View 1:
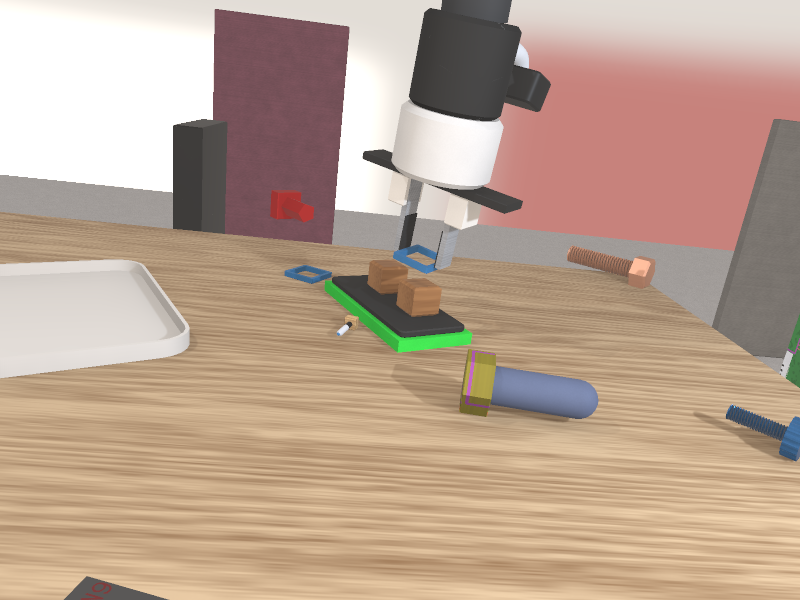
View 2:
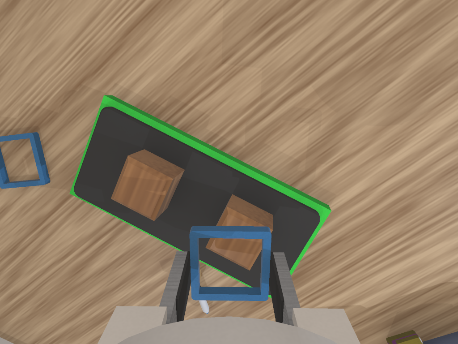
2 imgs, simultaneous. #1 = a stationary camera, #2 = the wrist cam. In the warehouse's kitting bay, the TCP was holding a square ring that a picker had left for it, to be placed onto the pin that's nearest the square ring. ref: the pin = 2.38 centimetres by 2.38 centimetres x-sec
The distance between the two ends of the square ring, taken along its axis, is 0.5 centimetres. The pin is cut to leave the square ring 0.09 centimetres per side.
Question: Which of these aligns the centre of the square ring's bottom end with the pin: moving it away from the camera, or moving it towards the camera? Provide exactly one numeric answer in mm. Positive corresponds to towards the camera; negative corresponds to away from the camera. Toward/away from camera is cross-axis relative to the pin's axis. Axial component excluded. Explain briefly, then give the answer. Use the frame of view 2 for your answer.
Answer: View 2: leading end at (230, 260), pin at (237, 240)
View 1: leading end at (421, 261), pin at (420, 282)
Let g be the gap along the axis, d the offset away from view 2's camera, and s the offset to the right in view 2
s ≈ -1.0 mm
In view 2 it looks 8.5 mm out along the axis: 0.44 g + 0.9 d + 0.01 s = 8.5
In view 1 it looks 15.7 mm out along the axis: 0.96 g - 0.2 d - 0.2 s = 15.7
Solving: g = 16.4 mm, d = 1.4 mm
Answer: +1.4

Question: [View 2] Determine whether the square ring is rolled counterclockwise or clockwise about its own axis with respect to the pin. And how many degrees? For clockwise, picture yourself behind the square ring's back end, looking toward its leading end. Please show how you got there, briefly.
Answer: Across its leading end, its midline runs from (191, 260) to (268, 261)
Matched to the pin, that would run from (195, 245) to (264, 275)
So it's rolled about 25° counterclockwise
Answer: counterclockwise, 25 degrees

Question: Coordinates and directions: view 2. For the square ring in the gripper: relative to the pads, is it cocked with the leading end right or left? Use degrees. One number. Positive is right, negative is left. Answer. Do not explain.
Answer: 0

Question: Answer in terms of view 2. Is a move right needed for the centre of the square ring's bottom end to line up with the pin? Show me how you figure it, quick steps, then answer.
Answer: Leading end at (230, 260), pin at (237, 240)
Gap along the axis ≈ 16.5 mm
Pushed straight on, it lands at (235, 243)
Its miss has a component of 2.2 px left
Scale that way ≈ 2.16 px/mm
Offset = 2.2 / 2.16 = 1.0 mm
Answer: yes

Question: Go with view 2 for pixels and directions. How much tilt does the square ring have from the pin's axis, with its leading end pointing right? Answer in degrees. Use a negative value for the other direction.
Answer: -8
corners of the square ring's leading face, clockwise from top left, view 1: (391, 258), (416, 249), (449, 265), (426, 274)
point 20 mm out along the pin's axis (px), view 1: (424, 257)
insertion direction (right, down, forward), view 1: [-0.12, 0.94, 0.32]
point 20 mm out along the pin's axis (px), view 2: (232, 262)
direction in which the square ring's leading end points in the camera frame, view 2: [0.01, -0.29, 0.96]
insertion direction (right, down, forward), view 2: [0.14, -0.22, 0.96]
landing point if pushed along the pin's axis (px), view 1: (418, 282)

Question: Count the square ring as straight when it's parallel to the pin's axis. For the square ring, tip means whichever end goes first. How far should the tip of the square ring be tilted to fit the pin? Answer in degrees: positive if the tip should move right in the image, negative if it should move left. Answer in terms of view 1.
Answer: +5°
